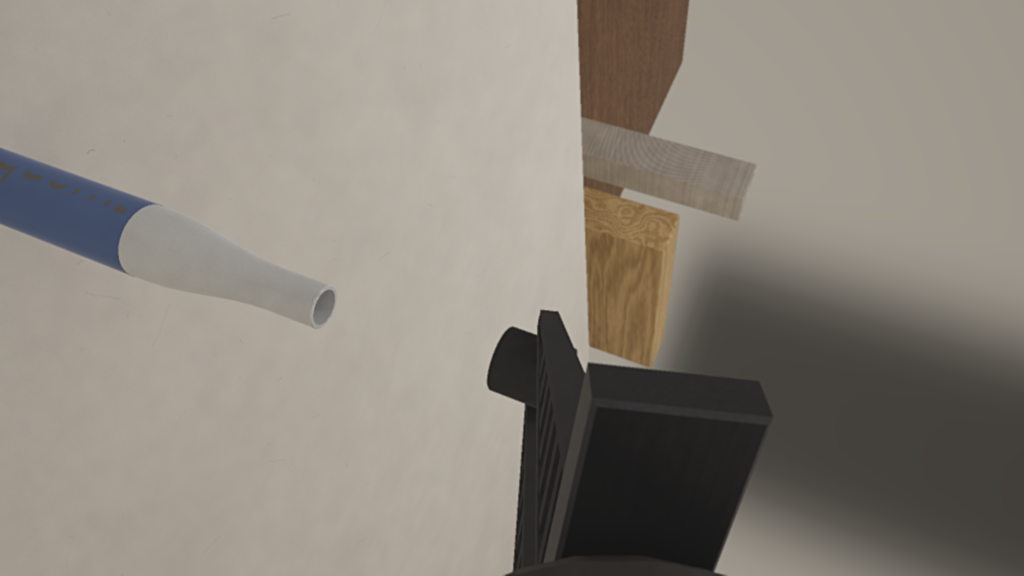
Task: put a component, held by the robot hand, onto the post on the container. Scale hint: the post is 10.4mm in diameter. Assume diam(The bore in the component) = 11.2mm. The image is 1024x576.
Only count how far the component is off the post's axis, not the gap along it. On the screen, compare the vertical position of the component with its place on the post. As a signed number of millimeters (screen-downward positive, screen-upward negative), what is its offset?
-3.2 mm

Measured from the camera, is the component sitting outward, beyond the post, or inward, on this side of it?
Outward

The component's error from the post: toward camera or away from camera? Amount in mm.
Away from camera, 12.2 mm.

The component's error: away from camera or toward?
Away from the camera.
